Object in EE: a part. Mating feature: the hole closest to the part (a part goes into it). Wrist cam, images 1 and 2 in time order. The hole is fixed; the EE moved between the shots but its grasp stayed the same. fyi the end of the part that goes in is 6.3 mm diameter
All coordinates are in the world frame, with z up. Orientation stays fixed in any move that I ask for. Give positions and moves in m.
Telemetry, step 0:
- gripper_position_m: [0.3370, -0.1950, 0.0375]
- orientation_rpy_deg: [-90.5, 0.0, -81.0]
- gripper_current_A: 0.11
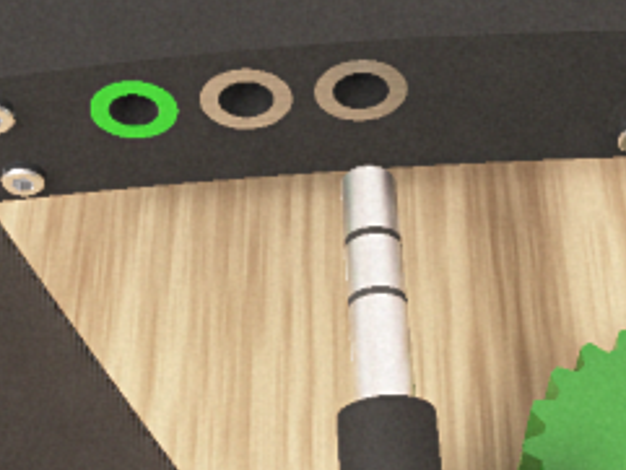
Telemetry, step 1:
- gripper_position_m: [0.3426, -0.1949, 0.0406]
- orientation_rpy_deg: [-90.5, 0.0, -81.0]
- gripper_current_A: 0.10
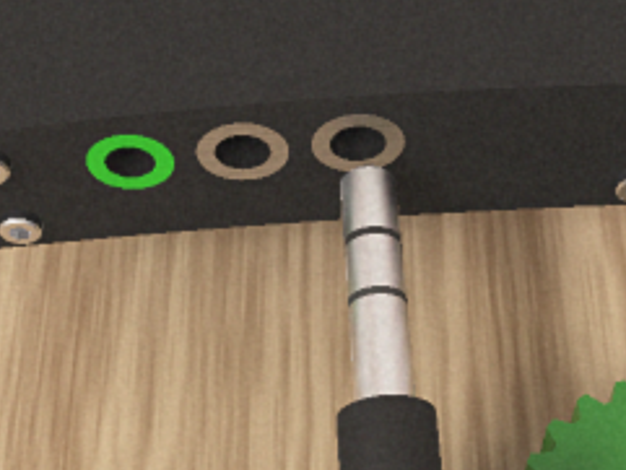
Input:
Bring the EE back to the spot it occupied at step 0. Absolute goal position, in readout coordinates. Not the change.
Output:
[0.3370, -0.1950, 0.0375]
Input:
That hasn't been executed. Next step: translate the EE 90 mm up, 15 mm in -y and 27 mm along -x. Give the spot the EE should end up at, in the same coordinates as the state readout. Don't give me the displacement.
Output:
[0.3156, -0.2099, 0.1306]
